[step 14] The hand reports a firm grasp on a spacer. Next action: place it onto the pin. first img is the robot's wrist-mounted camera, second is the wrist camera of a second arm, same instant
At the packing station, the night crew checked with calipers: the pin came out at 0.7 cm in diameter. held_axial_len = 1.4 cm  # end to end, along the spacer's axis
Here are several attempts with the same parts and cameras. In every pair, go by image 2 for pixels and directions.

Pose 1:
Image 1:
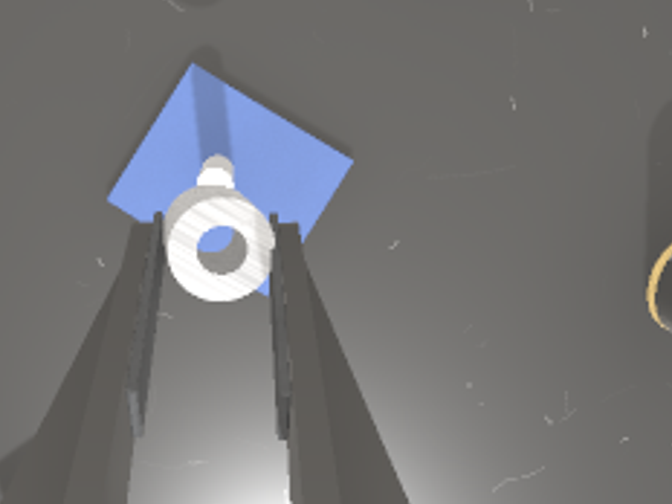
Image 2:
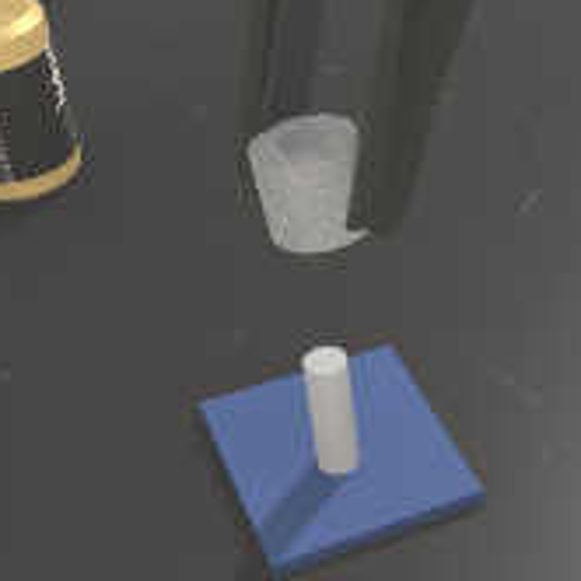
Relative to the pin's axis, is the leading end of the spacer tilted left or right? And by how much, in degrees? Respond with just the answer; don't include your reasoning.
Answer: right, 6°
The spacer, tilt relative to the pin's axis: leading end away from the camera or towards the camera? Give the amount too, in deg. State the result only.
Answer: towards, 6°
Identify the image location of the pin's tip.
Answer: (325, 360)

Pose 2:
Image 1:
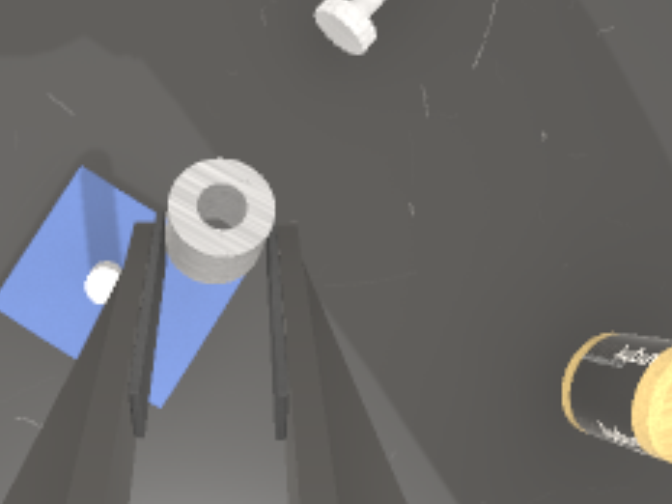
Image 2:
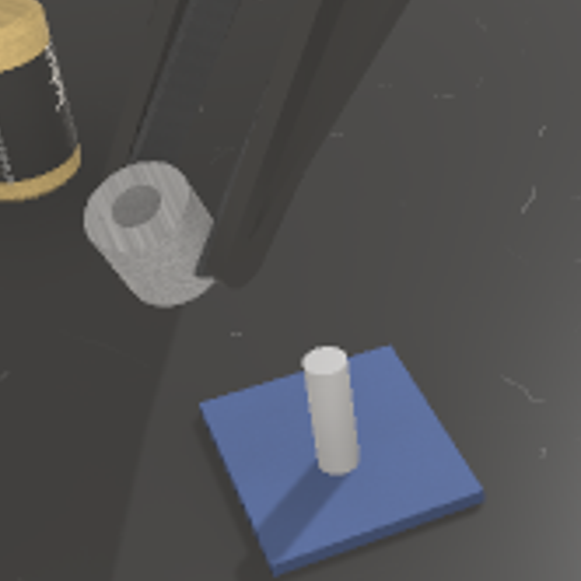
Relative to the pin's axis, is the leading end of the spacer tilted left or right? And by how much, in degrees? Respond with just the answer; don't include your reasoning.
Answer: right, 15°
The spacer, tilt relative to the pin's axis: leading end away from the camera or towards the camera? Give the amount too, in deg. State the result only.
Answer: away, 15°
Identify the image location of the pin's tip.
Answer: (325, 360)

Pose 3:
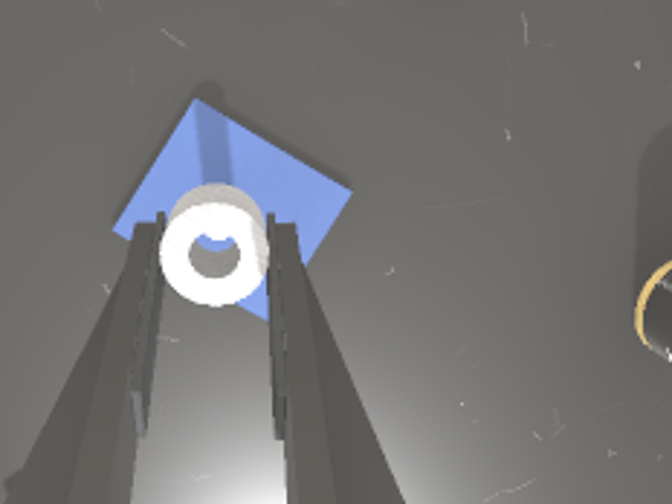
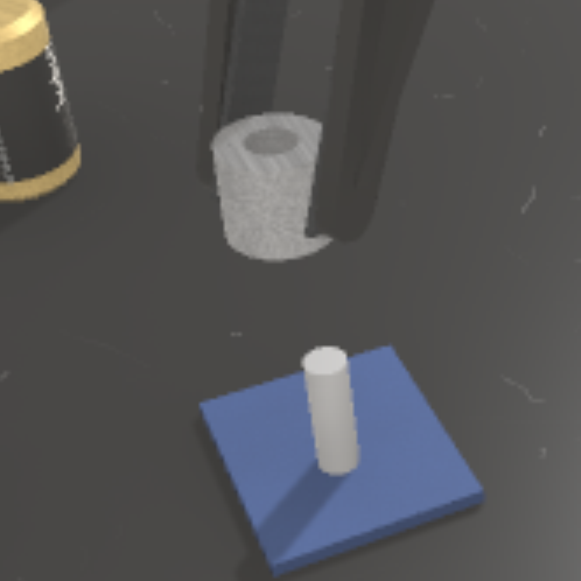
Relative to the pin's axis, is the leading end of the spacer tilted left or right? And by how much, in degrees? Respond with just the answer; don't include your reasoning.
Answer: left, 1°
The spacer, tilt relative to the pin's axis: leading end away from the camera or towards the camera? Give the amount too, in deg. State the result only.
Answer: towards, 2°
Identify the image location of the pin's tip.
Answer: (325, 360)

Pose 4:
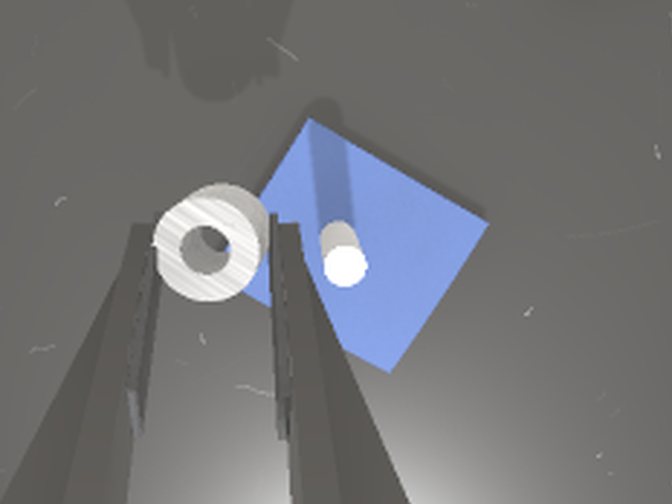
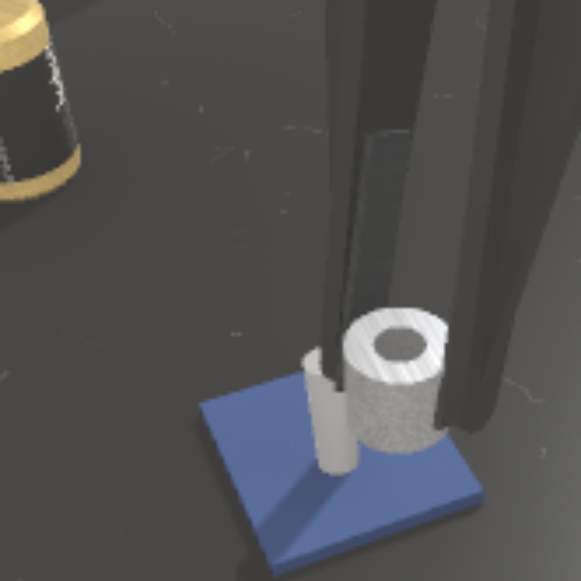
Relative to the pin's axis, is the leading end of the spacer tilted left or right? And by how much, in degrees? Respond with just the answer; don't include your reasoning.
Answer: left, 4°
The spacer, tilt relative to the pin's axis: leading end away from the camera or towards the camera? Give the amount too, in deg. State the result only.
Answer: away, 3°
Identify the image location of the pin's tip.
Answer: (325, 360)
